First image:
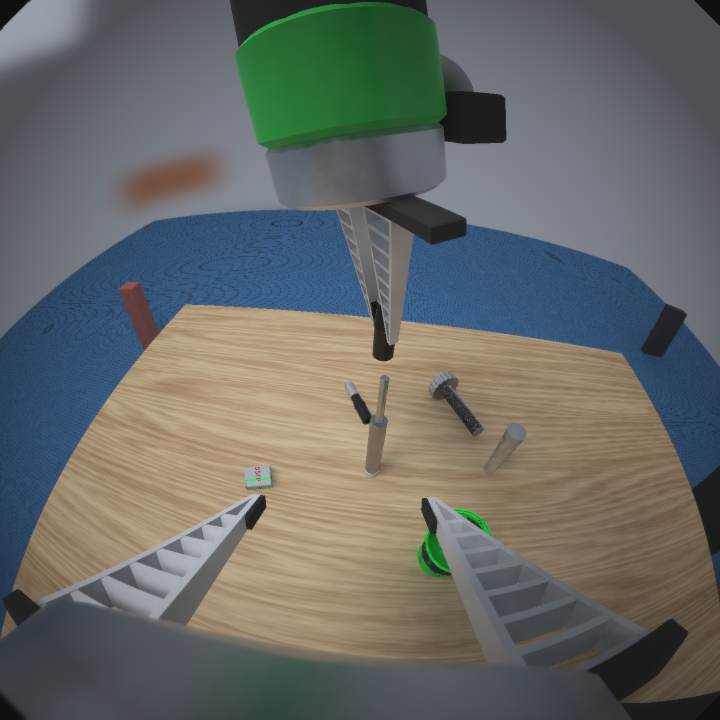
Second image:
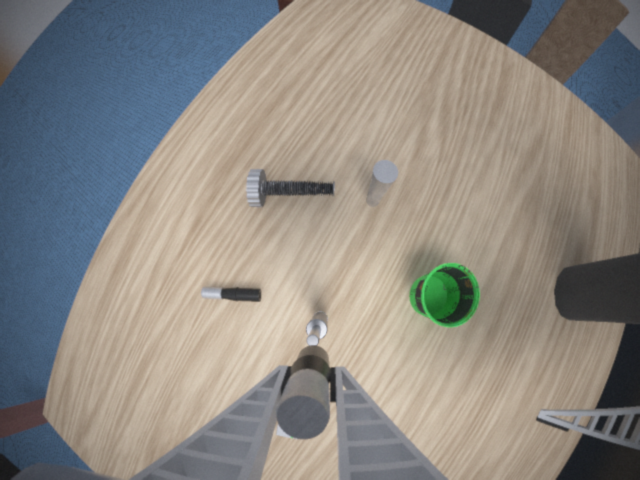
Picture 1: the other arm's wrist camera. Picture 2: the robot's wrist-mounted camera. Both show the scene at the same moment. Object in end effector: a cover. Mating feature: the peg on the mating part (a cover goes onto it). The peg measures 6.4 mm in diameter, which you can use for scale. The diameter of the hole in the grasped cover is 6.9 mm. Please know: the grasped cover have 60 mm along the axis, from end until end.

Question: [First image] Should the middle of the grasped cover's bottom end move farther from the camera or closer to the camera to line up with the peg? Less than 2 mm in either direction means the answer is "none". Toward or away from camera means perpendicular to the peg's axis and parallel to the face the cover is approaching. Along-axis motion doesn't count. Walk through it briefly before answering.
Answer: Leading end at [382, 354], peg at [384, 377]
Gap along the axis ≈ 23.8 mm
Pushed straight on, it lands at [379, 381]
Its miss has a component of 3.9 px closer to the camera
Scale that way ≈ 1.05 px/mm
Offset = 3.9 / 1.05 = 3.7 mm
Answer: Farther

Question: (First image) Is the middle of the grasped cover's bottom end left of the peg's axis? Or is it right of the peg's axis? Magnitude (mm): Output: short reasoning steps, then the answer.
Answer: Leading end at [382, 354], peg at [384, 377]
Gap along the axis ≈ 23.8 mm
Pushed straight on, it lands at [379, 381]
Its miss has a component of 4.6 px left
Scale that way ≈ 1.48 px/mm
Offset = 4.6 / 1.48 = 3.1 mm
Answer: Left, 3.1 mm
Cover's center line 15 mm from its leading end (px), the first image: [384, 335]
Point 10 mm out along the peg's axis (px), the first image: [386, 367]
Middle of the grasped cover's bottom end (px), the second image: [313, 359]
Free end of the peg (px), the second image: [312, 340]
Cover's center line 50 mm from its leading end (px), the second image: [305, 402]
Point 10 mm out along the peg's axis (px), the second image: [311, 344]
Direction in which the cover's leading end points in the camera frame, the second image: [-0.01, 0.20, 0.98]
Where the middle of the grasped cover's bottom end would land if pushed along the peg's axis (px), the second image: [315, 349]

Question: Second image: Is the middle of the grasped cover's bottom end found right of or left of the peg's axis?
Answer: Right

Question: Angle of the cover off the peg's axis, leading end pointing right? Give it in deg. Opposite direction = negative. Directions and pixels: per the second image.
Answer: 0
